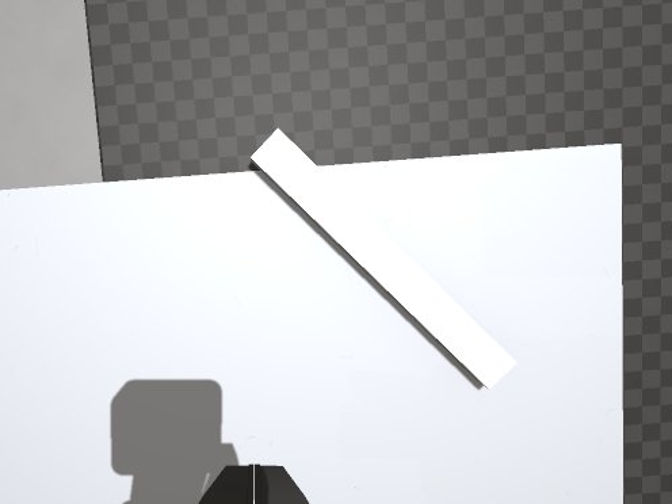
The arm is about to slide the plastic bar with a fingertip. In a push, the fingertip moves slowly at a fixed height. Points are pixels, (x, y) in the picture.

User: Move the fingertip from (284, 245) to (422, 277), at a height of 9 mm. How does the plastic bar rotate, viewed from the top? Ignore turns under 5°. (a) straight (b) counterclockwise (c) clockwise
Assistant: a
